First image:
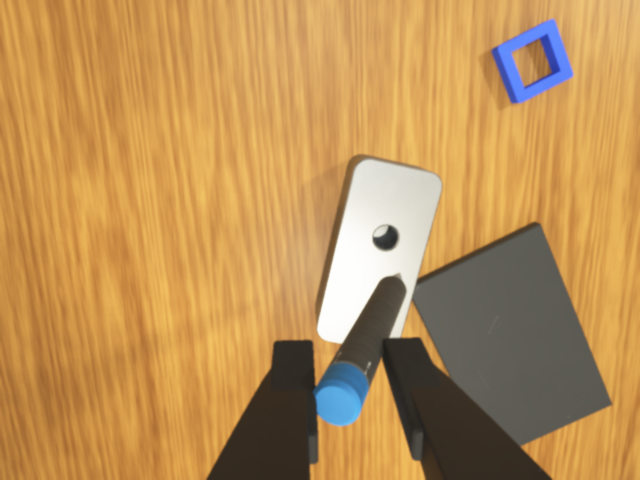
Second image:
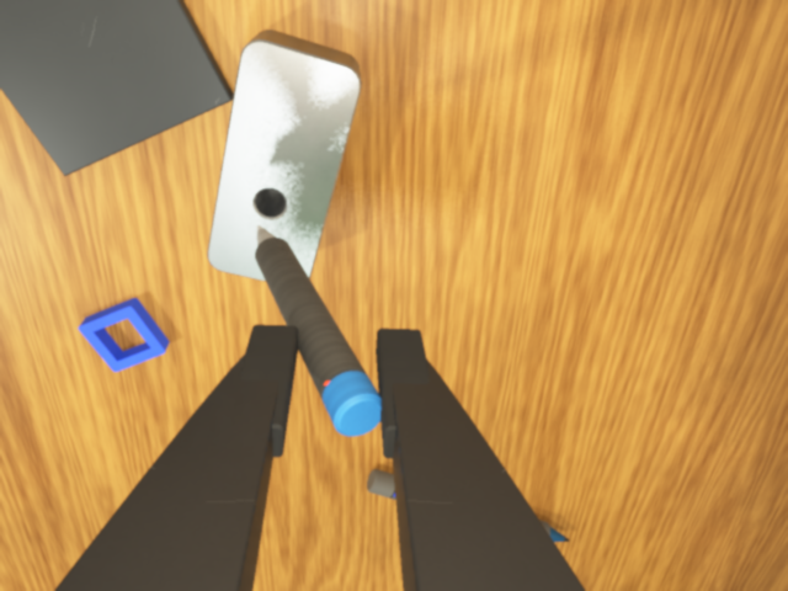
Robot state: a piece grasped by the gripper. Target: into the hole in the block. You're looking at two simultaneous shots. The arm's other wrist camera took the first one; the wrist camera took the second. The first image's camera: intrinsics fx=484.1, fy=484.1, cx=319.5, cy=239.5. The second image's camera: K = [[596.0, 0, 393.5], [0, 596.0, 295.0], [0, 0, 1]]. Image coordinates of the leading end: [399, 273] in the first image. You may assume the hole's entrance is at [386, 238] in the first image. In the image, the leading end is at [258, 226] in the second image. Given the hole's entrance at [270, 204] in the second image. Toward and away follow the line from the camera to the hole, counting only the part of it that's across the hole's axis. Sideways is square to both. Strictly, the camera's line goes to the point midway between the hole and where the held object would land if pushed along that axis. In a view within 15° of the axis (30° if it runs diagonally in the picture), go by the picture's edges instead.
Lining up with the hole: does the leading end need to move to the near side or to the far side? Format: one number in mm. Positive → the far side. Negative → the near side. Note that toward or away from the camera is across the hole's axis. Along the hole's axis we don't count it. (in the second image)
5.8
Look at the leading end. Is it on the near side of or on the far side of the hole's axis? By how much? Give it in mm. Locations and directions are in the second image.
5.8 mm to the near side
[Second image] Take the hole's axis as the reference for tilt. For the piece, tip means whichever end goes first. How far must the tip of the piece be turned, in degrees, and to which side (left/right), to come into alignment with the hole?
19 degrees, right
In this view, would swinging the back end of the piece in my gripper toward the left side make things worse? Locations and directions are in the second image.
No
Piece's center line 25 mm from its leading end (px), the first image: [389, 294]
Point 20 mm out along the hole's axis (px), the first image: [394, 249]
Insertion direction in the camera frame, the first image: [-0.04, -0.24, 0.97]
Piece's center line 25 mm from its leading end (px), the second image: [277, 261]
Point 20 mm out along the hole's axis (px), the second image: [263, 225]
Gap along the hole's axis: 34.1 mm
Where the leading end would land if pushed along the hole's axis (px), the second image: [270, 189]
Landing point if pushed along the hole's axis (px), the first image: [384, 250]
